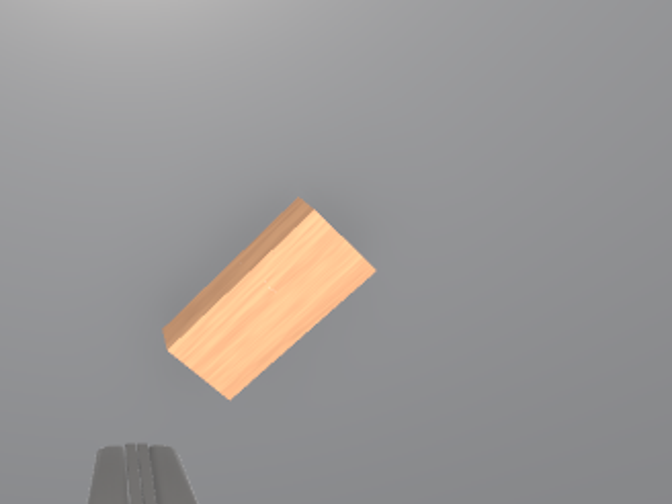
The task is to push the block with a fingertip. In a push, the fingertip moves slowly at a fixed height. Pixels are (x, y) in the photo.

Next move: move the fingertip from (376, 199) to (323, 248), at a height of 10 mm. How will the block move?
It slides along with almost no turn.
